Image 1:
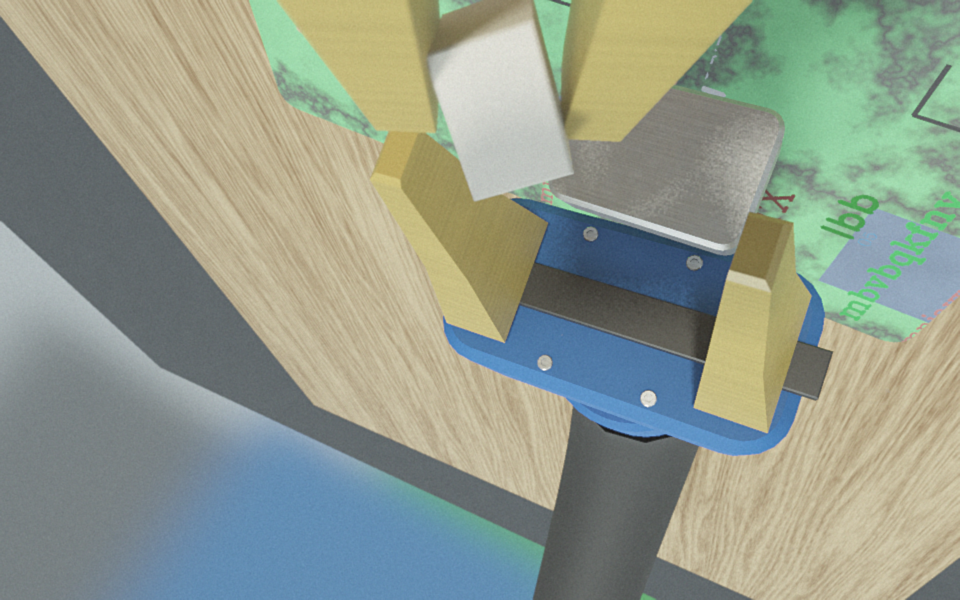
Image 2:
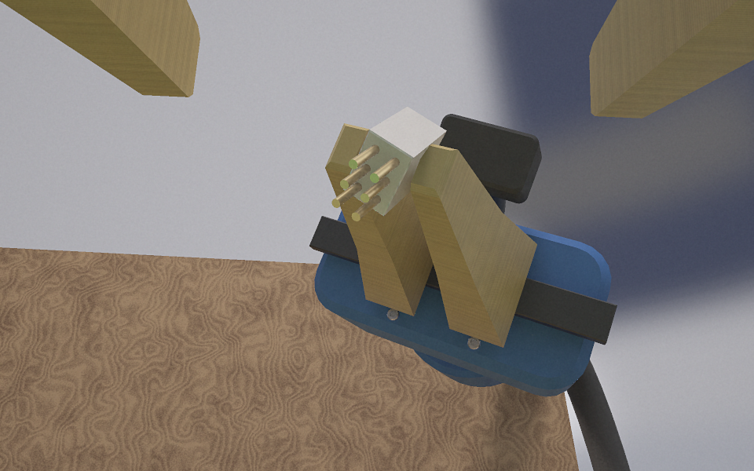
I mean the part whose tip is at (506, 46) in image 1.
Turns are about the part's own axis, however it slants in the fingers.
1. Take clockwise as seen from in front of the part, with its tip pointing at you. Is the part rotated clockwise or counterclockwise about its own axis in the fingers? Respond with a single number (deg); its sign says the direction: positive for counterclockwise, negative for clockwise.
-20
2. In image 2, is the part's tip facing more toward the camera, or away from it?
toward
